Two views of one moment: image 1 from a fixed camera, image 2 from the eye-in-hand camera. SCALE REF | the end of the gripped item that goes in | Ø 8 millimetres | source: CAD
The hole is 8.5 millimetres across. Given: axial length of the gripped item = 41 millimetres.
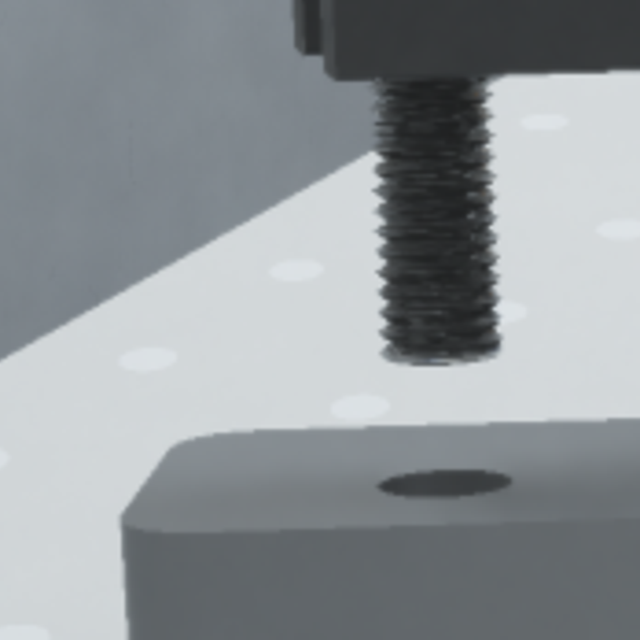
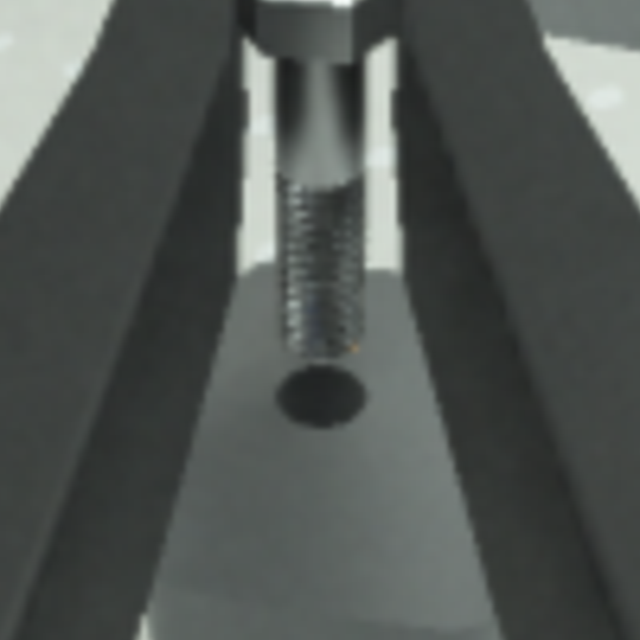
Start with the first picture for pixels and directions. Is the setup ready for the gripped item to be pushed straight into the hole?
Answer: Yes. It's lined up and straight, so slide it straight in.
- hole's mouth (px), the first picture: (445, 483)
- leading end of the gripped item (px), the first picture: (442, 355)
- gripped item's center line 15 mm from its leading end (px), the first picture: (432, 117)
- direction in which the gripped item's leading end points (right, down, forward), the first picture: [0.02, 0.98, 0.18]
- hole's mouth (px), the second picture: (321, 395)
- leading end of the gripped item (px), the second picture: (321, 334)
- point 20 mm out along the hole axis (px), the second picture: (321, 235)
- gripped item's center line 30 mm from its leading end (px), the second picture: (320, 62)
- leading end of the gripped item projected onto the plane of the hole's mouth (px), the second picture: (321, 396)
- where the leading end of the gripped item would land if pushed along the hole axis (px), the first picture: (447, 483)
